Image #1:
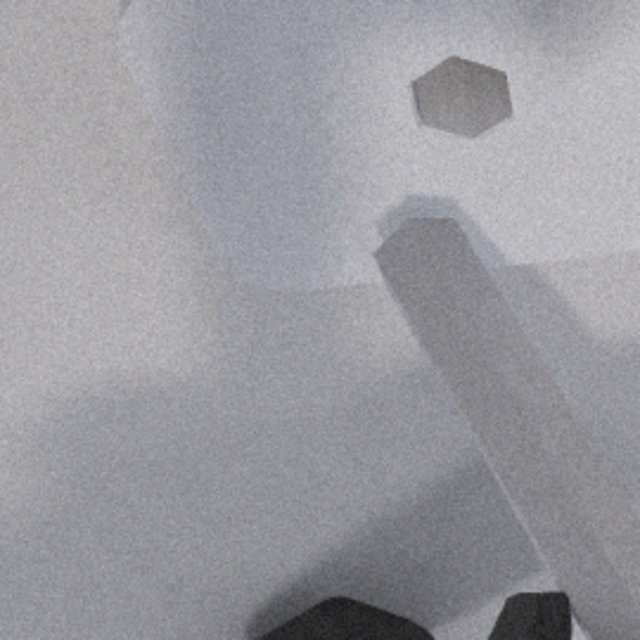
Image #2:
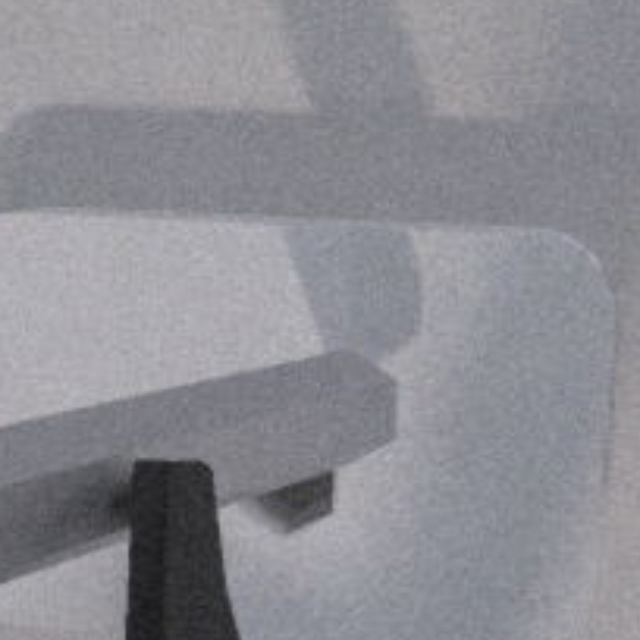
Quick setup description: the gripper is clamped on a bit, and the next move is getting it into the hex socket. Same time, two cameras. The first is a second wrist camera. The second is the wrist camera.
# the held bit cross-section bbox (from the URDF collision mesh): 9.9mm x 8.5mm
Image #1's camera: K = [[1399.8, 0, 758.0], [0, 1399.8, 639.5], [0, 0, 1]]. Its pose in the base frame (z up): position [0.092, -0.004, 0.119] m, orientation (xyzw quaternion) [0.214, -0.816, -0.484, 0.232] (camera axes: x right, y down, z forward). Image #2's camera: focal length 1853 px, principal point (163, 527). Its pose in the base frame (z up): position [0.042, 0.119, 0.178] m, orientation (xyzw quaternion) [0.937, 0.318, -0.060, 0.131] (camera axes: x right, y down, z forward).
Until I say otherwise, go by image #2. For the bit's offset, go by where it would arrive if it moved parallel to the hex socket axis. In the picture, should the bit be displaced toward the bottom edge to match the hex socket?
Yes

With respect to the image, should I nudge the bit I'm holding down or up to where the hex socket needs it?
down

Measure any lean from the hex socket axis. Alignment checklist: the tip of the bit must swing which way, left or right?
left

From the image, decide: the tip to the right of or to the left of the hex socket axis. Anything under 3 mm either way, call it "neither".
Right

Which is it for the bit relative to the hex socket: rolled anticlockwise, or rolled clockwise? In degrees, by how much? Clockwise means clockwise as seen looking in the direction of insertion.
Anticlockwise, 3 degrees

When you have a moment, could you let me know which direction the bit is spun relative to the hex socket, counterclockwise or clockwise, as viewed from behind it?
Counterclockwise

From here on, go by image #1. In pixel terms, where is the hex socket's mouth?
(463, 101)

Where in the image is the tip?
(417, 248)

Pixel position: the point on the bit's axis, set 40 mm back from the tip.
(604, 565)

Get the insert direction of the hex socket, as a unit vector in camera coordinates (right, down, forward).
[-0.17, -0.89, 0.42]

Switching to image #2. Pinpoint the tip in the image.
(353, 405)

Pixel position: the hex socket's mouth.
(284, 482)

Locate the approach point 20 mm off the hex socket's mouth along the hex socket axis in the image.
(252, 528)

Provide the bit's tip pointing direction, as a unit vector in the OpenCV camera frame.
[0.51, -0.18, 0.84]

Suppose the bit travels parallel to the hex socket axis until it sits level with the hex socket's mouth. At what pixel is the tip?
(363, 390)

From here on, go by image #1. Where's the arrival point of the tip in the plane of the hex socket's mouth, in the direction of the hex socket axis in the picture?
(411, 178)
